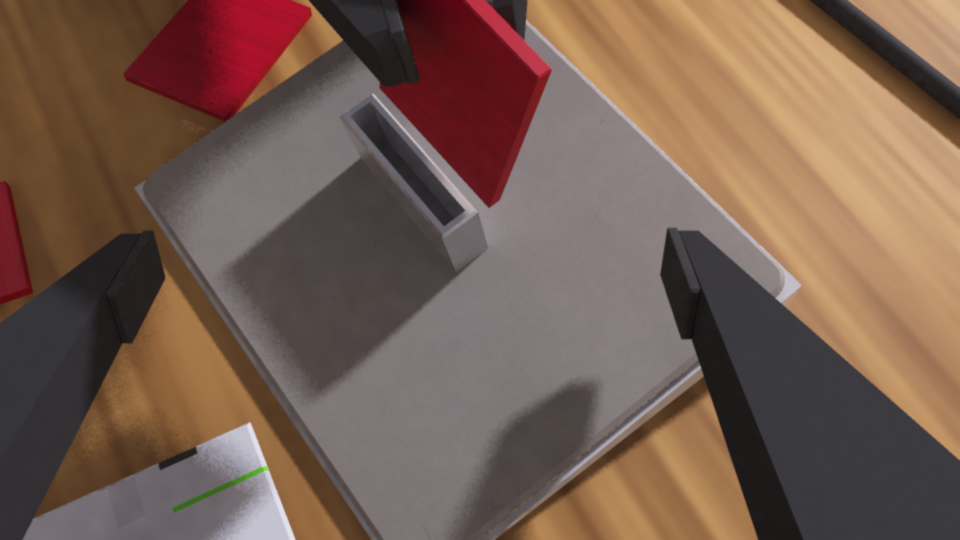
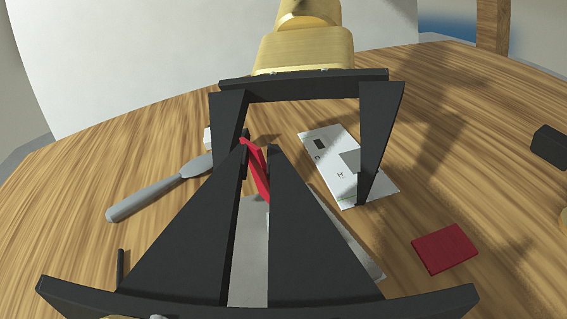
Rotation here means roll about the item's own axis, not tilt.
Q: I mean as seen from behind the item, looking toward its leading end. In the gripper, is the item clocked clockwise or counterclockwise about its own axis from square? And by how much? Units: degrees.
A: 25 degrees counterclockwise
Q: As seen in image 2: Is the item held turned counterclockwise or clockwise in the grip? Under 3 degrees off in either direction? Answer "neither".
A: counterclockwise
